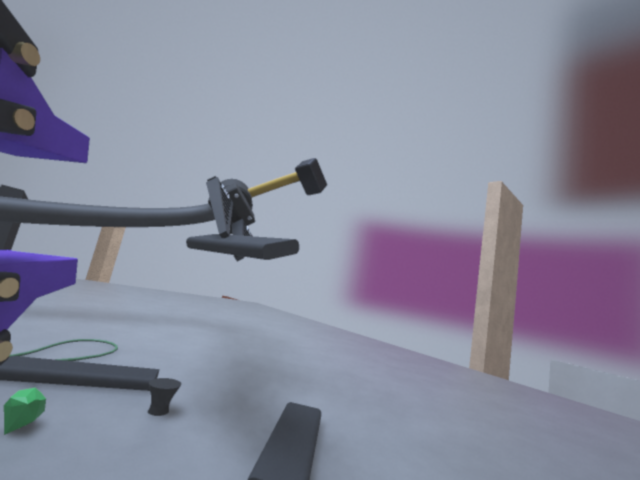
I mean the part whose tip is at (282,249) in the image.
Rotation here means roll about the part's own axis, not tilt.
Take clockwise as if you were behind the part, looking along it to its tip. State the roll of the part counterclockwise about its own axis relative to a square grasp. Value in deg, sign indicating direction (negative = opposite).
+29
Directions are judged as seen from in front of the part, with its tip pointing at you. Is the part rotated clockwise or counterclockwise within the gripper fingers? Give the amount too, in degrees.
clockwise, 29 degrees
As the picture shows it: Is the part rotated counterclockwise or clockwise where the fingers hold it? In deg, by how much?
clockwise, 29 degrees
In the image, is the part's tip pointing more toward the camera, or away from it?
toward
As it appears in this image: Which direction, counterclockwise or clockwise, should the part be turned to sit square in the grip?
counterclockwise
